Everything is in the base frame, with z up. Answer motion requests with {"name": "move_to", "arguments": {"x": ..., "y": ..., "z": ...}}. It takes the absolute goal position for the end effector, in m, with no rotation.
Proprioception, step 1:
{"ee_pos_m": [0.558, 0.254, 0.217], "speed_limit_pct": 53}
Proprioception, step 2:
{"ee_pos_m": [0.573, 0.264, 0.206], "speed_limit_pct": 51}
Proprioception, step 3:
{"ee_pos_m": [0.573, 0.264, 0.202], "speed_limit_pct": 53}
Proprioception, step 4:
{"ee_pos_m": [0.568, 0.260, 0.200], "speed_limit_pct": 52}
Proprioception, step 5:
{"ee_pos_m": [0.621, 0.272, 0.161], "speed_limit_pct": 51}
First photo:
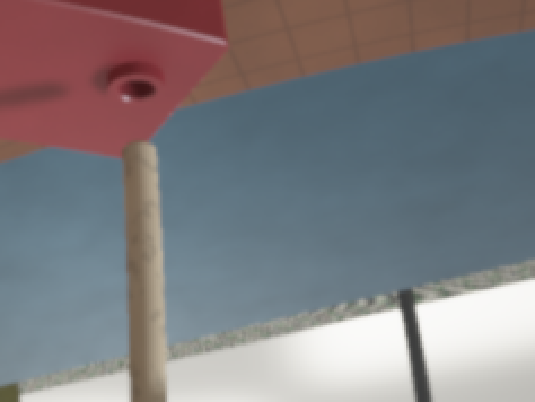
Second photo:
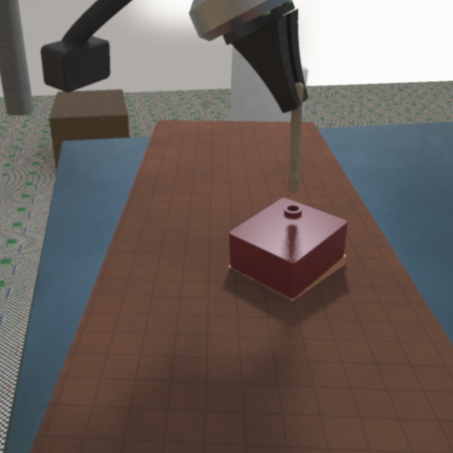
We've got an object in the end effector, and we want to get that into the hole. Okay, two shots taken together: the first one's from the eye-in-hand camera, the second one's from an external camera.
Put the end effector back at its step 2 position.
{"name": "move_to", "arguments": {"x": 0.573, "y": 0.264, "z": 0.206}}

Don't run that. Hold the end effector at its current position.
{"name": "move_to", "arguments": {"x": 0.621, "y": 0.272, "z": 0.161}}
